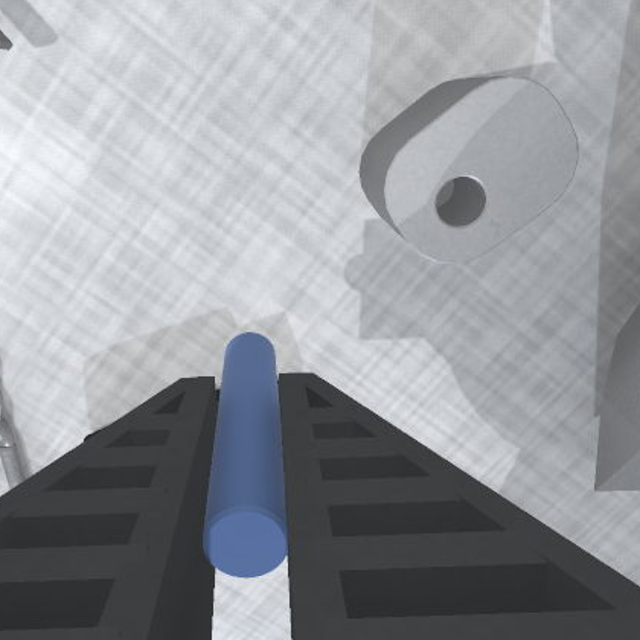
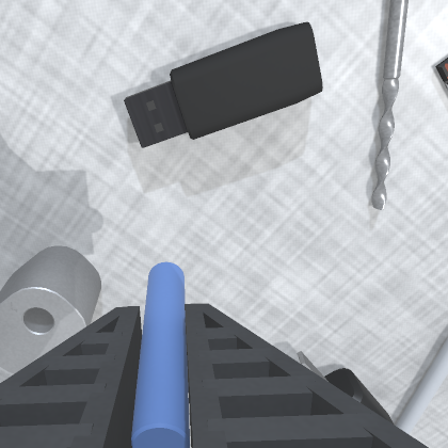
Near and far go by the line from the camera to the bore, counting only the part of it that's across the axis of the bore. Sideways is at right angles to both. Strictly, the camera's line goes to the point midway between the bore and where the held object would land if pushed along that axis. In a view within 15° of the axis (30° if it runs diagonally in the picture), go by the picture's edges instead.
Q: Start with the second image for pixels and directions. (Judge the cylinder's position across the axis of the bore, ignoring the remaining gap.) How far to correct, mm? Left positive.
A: 24.6 mm

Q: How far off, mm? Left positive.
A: -24.6 mm

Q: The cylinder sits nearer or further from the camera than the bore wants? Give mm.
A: Nearer, 29.9 mm.

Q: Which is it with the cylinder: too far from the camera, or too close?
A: Too close to the camera, 29.9 mm.
